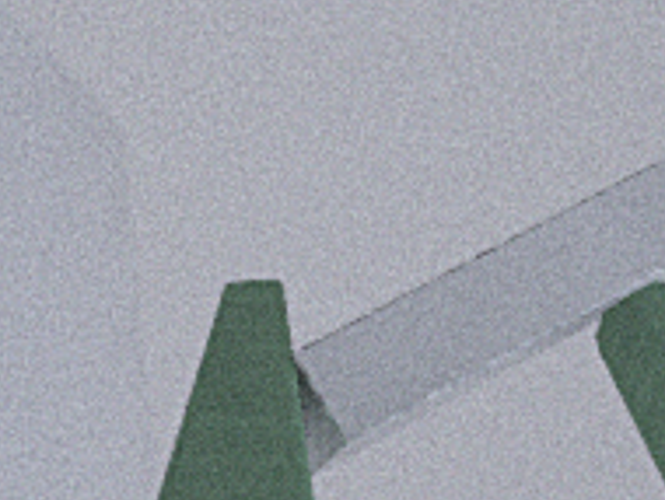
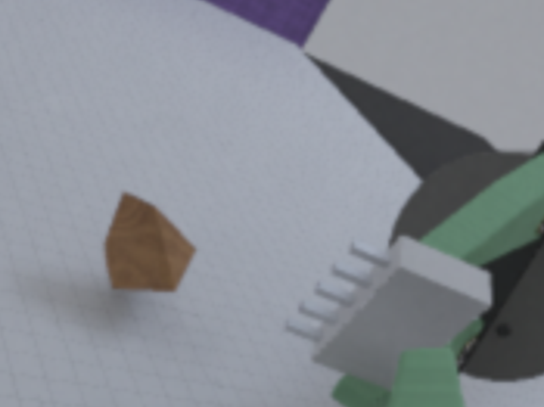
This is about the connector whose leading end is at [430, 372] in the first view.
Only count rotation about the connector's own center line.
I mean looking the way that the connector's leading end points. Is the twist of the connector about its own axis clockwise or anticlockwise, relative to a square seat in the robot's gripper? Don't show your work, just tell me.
anticlockwise
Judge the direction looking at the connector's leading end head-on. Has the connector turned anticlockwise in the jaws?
no
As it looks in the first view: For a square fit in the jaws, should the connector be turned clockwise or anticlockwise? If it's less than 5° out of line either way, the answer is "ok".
clockwise
